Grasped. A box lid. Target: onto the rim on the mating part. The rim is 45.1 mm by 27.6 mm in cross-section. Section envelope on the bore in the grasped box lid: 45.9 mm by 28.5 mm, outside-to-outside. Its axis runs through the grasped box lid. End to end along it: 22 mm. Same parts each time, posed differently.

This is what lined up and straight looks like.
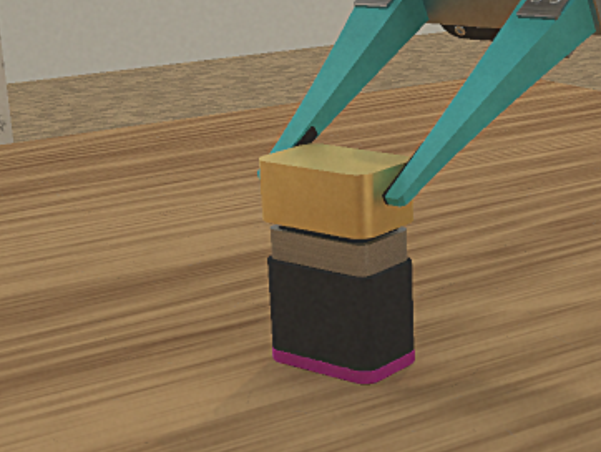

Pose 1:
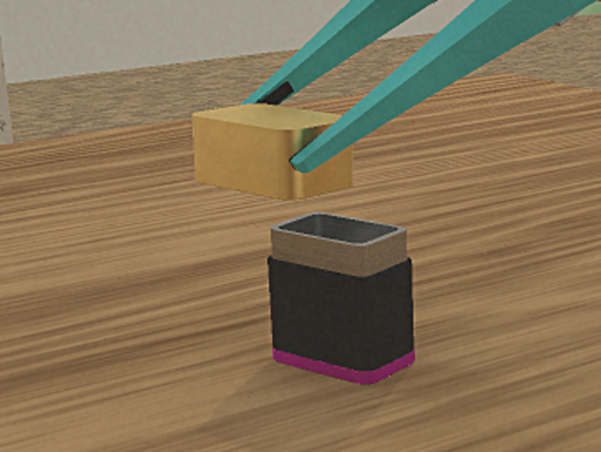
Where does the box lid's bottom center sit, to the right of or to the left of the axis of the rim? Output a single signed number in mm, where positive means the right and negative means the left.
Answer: -21
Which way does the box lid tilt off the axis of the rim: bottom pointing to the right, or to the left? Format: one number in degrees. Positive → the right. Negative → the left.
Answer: -1
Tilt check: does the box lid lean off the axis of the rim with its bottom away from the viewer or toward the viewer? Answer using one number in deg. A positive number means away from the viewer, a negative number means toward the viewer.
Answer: -2
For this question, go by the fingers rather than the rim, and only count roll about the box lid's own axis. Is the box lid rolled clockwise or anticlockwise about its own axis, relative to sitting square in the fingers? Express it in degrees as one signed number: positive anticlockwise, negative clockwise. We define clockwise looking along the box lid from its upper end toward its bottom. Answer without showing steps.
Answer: 20
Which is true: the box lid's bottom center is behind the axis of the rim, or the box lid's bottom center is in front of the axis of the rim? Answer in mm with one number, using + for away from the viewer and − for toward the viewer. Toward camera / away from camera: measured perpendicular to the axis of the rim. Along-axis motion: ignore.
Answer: -24
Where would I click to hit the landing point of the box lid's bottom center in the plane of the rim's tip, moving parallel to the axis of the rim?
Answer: (277, 249)
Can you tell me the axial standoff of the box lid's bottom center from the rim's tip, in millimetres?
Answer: 23

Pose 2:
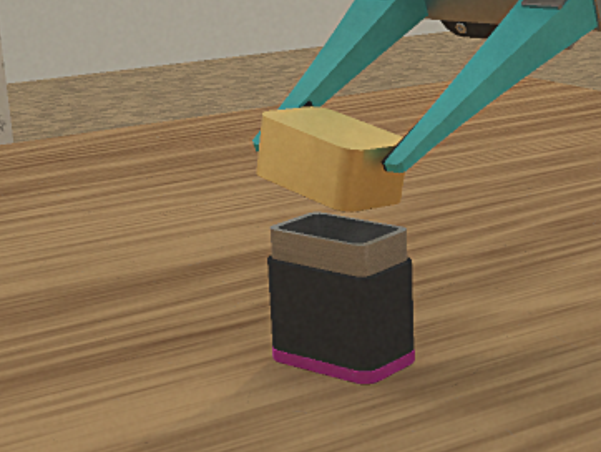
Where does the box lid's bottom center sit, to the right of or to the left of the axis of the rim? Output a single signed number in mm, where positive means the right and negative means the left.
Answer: -3
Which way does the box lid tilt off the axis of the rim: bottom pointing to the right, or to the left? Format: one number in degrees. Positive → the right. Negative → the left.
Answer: -9
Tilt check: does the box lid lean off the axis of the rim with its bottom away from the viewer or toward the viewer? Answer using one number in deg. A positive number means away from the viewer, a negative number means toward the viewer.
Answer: 3
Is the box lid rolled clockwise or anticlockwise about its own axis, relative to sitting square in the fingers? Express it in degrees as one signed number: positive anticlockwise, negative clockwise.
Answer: -6
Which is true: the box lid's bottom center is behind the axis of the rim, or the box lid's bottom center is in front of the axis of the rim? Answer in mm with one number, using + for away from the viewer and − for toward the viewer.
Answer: 10
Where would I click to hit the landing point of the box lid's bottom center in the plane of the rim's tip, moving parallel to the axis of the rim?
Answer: (329, 220)
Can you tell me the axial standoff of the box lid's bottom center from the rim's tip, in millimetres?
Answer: 13

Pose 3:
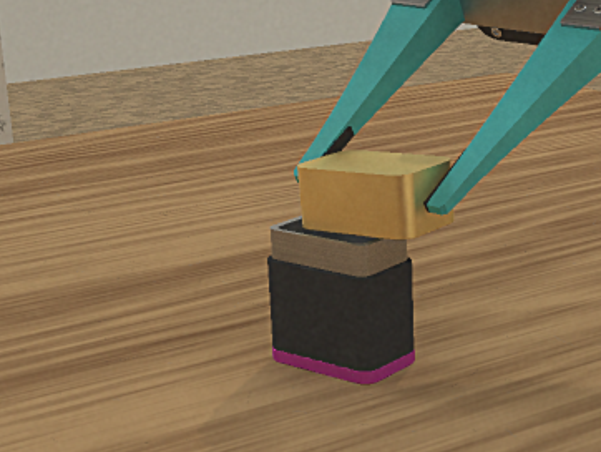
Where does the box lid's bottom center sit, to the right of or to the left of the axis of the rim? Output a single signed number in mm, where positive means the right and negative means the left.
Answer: 14
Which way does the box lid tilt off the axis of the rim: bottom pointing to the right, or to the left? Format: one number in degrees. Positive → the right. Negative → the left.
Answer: 2
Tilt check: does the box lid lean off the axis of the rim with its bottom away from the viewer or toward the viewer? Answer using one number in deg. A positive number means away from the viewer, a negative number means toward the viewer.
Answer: -2
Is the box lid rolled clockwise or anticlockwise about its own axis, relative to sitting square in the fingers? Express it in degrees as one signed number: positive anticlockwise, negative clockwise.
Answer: 0
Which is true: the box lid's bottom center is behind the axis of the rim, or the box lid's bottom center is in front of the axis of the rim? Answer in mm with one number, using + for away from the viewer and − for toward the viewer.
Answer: -1
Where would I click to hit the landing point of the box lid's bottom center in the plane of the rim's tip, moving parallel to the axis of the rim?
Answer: (378, 227)
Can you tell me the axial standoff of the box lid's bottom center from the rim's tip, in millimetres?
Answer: 1

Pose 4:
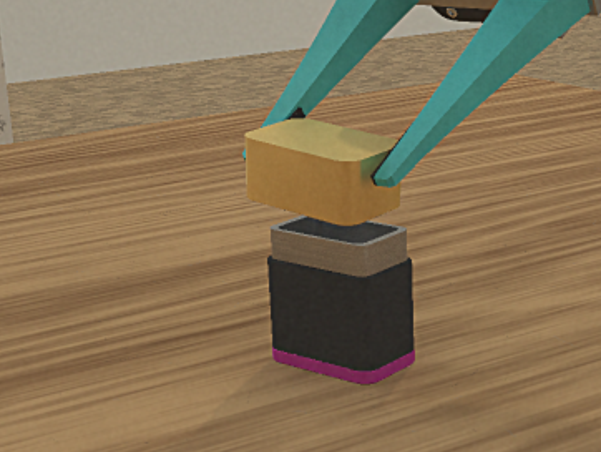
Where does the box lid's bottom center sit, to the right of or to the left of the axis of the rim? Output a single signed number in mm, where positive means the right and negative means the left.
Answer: -5
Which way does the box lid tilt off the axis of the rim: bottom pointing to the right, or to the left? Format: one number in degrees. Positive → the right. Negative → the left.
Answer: -3
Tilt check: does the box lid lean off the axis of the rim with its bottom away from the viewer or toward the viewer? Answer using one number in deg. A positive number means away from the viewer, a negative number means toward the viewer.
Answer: 4
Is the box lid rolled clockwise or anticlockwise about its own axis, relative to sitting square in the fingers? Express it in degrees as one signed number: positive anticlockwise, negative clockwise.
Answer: 0
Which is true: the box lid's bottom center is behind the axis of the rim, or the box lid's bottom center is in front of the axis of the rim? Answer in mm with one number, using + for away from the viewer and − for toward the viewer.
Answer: -6
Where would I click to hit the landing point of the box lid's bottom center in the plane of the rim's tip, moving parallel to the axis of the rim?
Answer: (324, 233)
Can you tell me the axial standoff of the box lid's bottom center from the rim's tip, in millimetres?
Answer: 12

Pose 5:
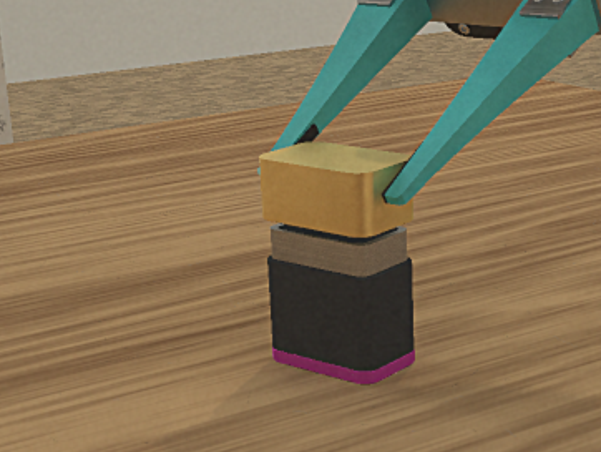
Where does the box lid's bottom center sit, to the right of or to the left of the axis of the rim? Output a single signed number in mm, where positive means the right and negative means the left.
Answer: 0
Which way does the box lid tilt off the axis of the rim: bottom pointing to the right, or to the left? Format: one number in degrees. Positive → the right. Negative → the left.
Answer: 0
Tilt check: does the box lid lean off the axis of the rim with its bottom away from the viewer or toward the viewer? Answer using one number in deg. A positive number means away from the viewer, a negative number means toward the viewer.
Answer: 0
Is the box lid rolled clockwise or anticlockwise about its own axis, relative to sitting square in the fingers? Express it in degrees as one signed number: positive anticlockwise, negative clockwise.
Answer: 1
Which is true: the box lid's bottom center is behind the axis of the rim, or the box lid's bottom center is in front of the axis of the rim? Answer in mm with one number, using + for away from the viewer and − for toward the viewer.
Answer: 0
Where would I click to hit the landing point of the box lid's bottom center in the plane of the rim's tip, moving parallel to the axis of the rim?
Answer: (338, 228)
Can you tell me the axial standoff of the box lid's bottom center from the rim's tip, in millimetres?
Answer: 4

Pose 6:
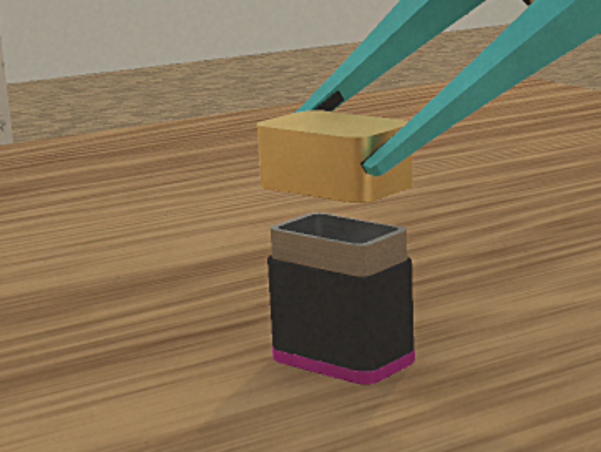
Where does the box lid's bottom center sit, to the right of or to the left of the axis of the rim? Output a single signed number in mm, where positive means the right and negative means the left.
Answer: 0
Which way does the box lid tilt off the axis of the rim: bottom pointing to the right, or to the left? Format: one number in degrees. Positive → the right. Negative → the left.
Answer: 0
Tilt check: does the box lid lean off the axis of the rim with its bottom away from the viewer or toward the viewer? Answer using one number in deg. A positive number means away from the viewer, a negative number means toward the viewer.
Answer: 0
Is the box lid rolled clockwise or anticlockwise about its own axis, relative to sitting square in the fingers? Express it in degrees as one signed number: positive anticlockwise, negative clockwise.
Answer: 20
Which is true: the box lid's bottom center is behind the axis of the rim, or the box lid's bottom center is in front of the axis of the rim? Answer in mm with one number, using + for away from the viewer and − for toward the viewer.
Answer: 0
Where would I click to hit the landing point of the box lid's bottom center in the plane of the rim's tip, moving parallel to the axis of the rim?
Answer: (338, 228)
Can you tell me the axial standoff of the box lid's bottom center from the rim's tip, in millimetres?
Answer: 16

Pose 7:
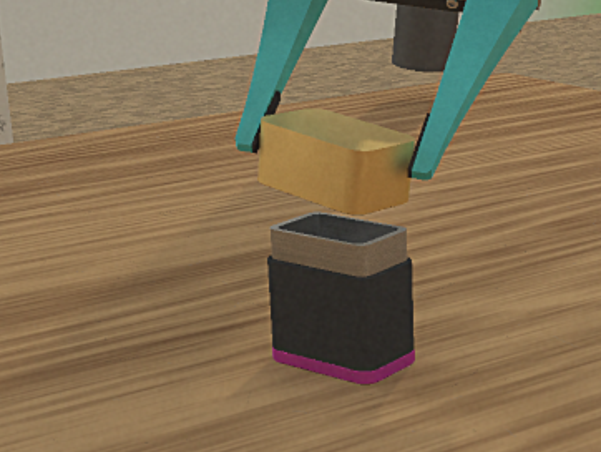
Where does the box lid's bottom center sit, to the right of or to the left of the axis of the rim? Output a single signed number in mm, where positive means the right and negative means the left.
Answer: -1
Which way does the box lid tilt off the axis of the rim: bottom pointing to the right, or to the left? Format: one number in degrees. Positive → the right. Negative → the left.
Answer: -7
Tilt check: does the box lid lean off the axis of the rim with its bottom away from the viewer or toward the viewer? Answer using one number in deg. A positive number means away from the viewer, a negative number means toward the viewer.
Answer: 3
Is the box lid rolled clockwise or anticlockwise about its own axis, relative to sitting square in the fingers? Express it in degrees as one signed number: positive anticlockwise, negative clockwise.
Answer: -26
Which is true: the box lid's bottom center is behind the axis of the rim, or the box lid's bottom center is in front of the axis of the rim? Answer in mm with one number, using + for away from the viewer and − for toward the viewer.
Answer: -2
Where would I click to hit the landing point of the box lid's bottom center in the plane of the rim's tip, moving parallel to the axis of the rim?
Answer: (334, 229)
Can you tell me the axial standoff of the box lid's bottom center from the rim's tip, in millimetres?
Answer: 14
